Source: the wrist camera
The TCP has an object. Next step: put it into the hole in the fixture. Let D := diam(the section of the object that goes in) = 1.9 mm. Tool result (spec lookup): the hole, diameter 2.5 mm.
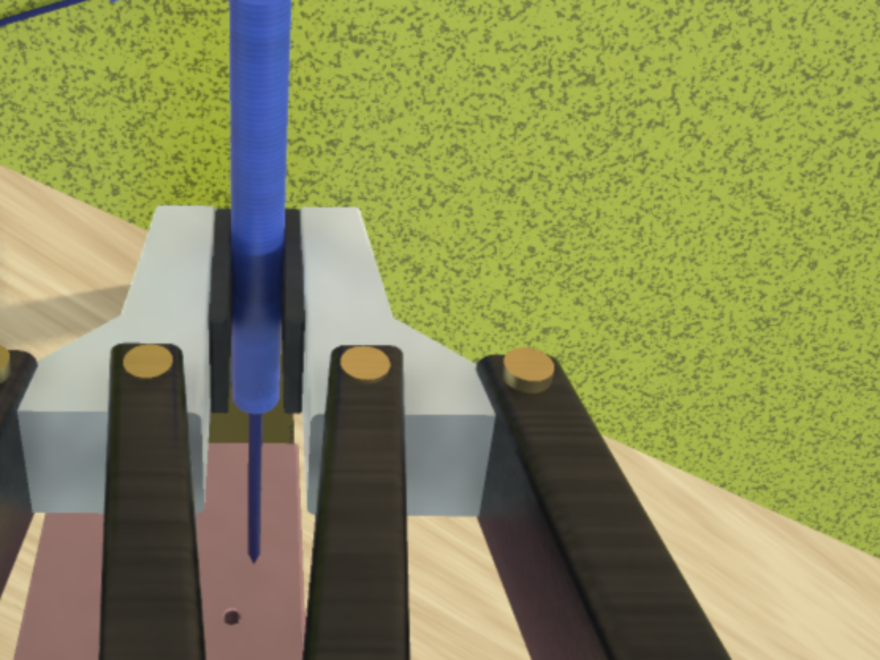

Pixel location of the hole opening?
[232, 616]
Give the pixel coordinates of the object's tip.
[253, 563]
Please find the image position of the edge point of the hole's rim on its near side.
[232, 624]
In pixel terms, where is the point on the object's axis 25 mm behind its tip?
[255, 457]
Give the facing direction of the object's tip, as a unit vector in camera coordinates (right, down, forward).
[-0.01, 0.80, 0.60]
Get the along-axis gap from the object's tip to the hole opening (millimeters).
9
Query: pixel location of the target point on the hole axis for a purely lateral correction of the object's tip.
[231, 577]
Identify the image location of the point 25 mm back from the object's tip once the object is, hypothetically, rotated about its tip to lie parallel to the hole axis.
[254, 443]
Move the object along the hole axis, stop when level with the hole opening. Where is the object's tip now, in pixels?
[253, 602]
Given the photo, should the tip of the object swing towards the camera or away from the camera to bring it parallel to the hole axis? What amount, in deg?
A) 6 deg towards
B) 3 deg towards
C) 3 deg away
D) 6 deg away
A
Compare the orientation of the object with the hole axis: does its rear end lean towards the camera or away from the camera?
towards
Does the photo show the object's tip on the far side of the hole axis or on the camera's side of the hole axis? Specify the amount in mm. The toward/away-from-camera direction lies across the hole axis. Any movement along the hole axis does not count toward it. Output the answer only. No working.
2 mm to the far side
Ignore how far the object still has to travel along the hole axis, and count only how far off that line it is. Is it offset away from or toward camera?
Away
